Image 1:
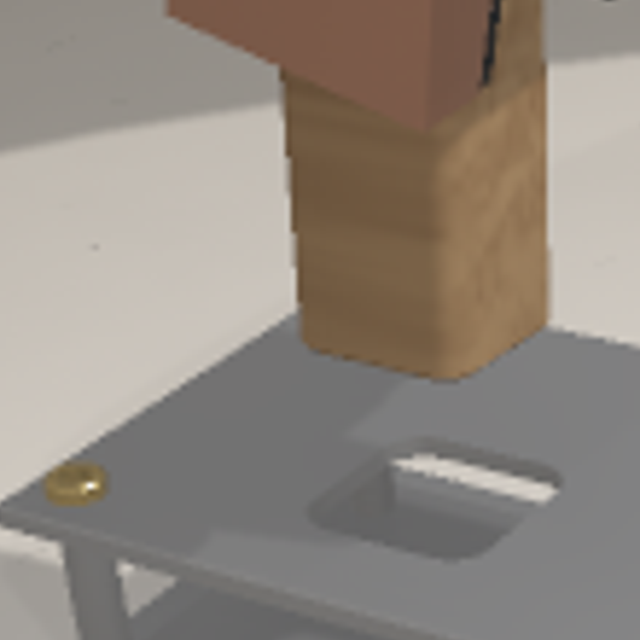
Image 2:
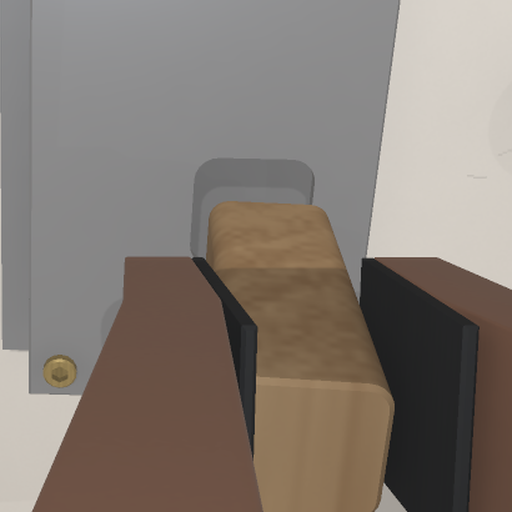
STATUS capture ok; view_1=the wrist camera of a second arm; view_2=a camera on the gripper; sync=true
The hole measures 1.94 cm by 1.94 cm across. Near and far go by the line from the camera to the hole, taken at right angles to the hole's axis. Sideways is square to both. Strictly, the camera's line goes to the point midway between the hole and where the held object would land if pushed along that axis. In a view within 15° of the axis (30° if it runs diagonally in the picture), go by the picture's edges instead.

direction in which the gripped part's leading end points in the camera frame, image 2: [0.10, -0.36, 0.93]
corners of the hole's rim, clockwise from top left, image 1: (287, 519), (405, 430), (578, 472), (468, 568)
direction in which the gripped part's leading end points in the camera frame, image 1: [-0.02, 0.85, 0.53]
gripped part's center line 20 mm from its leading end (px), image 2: (278, 320)
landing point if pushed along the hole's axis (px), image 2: (250, 211)
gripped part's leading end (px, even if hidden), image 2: (264, 255)
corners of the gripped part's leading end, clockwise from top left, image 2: (213, 202), (325, 207), (314, 306), (206, 300)
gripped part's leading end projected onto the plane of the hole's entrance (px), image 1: (441, 495)
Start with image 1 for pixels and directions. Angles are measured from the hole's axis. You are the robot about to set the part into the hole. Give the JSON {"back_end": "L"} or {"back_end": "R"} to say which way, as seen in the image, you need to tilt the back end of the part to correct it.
{"back_end": "L"}
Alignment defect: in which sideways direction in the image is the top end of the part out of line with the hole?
Right
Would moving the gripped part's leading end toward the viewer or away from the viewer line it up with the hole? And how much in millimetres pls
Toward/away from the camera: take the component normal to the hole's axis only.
0 mm
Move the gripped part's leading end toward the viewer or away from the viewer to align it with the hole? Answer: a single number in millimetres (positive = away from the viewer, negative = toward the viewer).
0
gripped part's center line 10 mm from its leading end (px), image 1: (421, 225)
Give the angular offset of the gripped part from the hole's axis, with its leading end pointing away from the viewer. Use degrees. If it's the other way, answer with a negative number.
-2.5
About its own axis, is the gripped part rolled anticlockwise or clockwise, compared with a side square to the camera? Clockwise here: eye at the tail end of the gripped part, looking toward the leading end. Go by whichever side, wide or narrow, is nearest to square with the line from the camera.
clockwise
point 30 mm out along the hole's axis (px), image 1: (407, 185)
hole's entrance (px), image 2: (251, 214)
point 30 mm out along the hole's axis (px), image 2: (280, 302)
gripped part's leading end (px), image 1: (426, 334)
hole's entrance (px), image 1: (435, 495)
